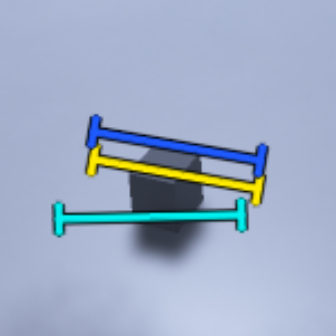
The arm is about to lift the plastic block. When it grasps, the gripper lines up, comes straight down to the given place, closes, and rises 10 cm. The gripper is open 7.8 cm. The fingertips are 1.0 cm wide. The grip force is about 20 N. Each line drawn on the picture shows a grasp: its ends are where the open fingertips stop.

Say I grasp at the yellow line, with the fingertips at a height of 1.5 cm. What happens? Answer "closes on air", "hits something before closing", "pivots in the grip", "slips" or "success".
success
